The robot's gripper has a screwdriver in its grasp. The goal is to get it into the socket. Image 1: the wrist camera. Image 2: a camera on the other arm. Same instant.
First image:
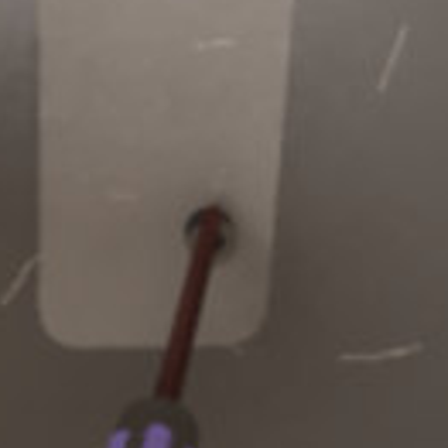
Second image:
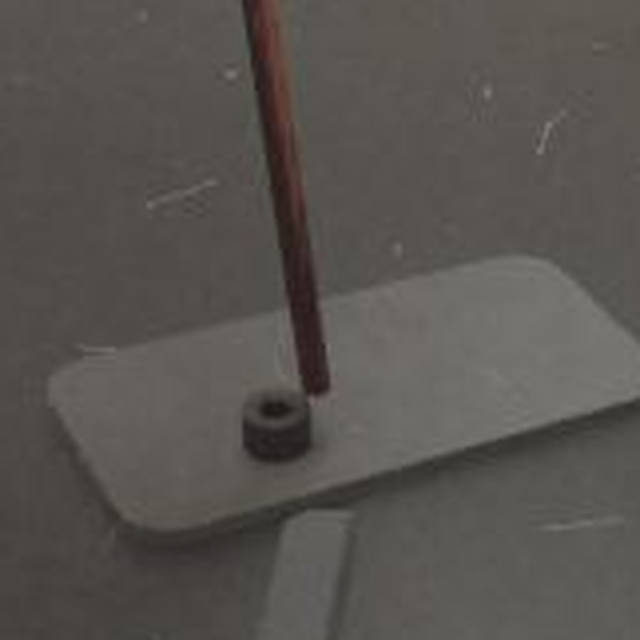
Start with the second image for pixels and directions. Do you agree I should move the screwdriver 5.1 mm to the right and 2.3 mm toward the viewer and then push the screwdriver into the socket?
Not yet. That move goes the wrong way. Swing the screwdriver's rear end 6 degrees to the right and 12 degrees toward the viewer, pivoting on its leading end. Roll it 10 degrees clockwise, as seen from its rear end. Move the screwdriver 5.1 mm to the left and 2.3 mm toward the viewer. Then slide it straight in.
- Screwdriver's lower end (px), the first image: (213, 213)
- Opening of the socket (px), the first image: (212, 243)
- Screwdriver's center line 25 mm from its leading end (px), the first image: (196, 281)
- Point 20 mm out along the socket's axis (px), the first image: (228, 296)
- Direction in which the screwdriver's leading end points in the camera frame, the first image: [0.19, -0.59, 0.79]
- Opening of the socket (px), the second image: (276, 408)
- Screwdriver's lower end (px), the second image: (317, 392)
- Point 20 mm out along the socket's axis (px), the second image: (269, 269)
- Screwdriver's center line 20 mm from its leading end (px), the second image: (294, 241)
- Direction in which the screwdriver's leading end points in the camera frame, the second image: [0.08, 0.91, 0.40]
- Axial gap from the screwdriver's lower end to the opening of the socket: 0.5 mm
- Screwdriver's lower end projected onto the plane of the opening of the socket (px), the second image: (317, 395)
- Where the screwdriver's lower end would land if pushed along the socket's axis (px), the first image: (213, 211)
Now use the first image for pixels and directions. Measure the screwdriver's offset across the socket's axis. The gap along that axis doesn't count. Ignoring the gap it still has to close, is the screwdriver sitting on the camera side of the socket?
Yes
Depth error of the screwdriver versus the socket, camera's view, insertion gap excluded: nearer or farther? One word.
nearer
